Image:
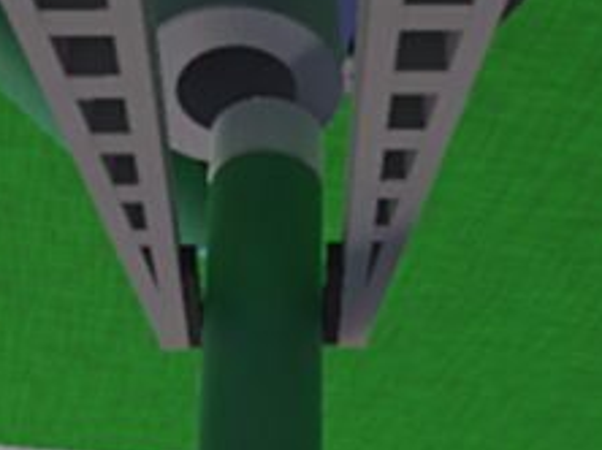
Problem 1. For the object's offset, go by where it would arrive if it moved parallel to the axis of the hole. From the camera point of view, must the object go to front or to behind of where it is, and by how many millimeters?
To front, 7.7 mm
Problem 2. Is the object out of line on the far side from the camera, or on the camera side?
On the far side from the camera, 7.7 mm.
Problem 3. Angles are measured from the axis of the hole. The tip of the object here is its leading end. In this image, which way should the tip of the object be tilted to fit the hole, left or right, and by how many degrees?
Left, 2 degrees
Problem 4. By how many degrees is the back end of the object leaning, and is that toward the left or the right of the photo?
2°, toward the left.
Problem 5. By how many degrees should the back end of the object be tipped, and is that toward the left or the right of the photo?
2°, toward the right.
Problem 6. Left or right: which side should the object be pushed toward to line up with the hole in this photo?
left
